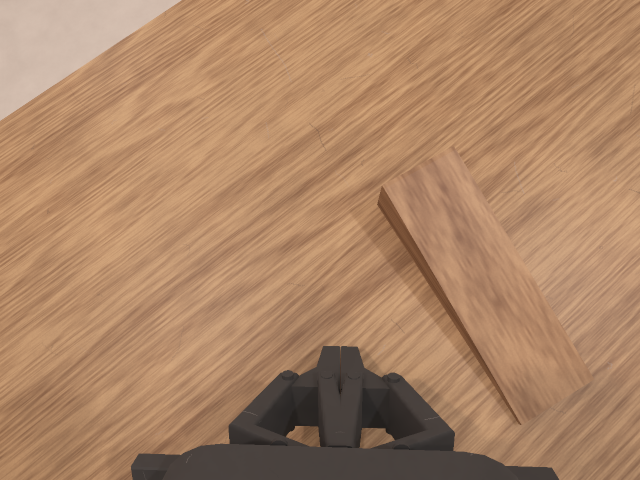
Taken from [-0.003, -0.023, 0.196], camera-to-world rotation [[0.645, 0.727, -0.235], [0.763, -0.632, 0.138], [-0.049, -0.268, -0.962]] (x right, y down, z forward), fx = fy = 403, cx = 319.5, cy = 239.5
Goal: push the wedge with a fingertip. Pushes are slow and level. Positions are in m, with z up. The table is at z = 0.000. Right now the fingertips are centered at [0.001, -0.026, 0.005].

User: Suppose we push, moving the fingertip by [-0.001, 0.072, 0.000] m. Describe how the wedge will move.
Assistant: It slides along with almost no turn.

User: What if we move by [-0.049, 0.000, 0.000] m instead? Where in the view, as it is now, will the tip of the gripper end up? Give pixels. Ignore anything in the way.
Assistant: [273, 282]

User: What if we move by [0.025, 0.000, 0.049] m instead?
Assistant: [390, 428]

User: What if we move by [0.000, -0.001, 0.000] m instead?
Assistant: [338, 364]

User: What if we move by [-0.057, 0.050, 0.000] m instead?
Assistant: [340, 205]
